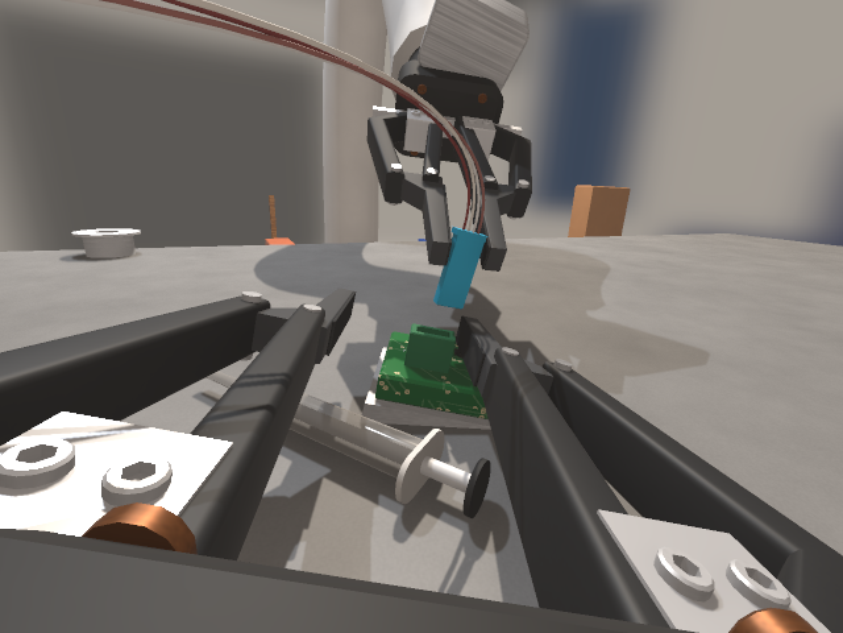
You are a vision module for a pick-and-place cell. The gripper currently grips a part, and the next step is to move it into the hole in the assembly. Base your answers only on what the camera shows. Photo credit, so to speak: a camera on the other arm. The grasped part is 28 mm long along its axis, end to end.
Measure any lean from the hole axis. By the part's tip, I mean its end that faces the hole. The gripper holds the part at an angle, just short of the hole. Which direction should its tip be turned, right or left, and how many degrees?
Right, 5 degrees
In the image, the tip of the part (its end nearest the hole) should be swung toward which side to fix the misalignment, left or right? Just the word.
right
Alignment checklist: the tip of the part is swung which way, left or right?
left
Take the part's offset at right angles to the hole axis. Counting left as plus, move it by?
3 mm
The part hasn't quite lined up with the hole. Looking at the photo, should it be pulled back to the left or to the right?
It should be pulled back to the left.
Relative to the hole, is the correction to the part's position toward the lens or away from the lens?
Toward the lens
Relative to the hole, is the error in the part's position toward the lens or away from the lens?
Away from the lens
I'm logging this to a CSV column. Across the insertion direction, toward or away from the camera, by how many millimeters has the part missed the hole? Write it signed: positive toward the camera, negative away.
-15
